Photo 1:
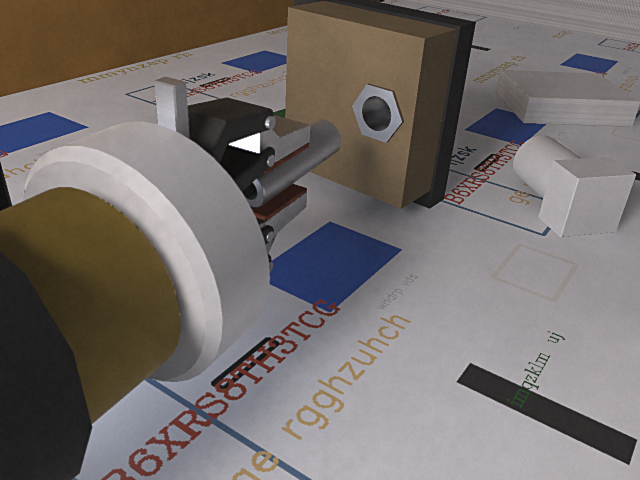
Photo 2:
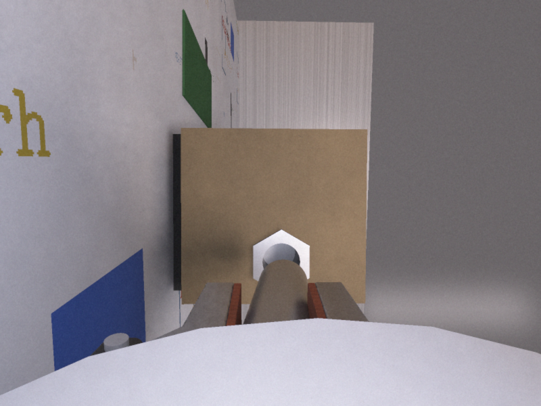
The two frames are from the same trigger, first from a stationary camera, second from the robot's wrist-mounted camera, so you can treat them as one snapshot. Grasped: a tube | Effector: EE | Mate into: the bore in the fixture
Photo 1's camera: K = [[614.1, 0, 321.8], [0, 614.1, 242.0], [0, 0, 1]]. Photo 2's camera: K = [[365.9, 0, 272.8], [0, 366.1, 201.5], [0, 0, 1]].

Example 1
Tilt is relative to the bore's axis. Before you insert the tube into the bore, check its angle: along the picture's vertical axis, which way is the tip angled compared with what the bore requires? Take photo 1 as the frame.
Up
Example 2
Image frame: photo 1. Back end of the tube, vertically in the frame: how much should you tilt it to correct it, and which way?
7°, up
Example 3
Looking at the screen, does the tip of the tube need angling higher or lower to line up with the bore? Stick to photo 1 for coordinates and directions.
Lower
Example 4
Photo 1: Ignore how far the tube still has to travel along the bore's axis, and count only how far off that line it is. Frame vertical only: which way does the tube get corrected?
Toward the top
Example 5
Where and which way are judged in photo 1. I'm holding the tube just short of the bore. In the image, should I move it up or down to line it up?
up
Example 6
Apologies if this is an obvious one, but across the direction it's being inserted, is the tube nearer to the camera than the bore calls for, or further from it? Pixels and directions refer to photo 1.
further
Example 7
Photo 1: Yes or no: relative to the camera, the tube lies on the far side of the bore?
Yes
